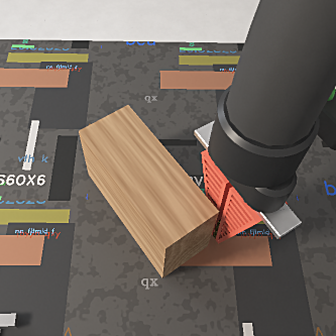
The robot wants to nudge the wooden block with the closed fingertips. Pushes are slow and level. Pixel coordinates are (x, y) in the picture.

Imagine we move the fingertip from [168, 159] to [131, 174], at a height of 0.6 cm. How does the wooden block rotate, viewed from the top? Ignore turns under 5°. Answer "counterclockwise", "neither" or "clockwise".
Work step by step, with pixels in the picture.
In the picture, it goes mostly left.
The center of mass is at [145, 190]. Projected to the push's height, it's at [145, 206].
The push's line passes above the center of mass.
Pushing left, above the center of mass, turns it counterclockwise.
Answer: counterclockwise
